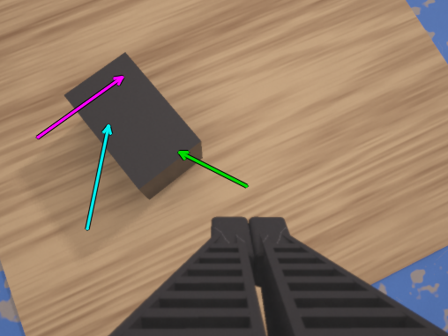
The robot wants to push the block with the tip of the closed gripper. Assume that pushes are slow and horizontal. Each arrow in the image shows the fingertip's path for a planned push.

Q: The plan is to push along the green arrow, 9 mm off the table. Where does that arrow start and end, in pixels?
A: From (246, 186) to (179, 152)

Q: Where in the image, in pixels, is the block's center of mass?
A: (137, 128)

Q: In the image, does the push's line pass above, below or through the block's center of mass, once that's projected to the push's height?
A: Through it

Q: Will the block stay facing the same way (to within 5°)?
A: Yes
